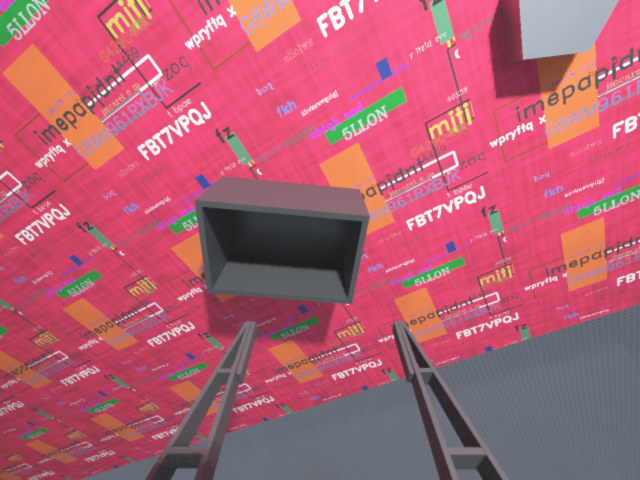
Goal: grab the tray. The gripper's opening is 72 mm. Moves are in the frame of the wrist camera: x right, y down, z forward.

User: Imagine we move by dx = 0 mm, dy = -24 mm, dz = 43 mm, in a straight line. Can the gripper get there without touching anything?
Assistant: Yes.

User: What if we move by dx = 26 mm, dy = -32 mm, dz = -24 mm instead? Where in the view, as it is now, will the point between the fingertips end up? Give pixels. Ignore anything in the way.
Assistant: (384, 270)

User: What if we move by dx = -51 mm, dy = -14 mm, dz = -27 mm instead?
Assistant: (207, 312)

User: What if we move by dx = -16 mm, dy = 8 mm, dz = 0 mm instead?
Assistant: (294, 340)

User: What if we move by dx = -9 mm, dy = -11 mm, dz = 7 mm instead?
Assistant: (307, 302)
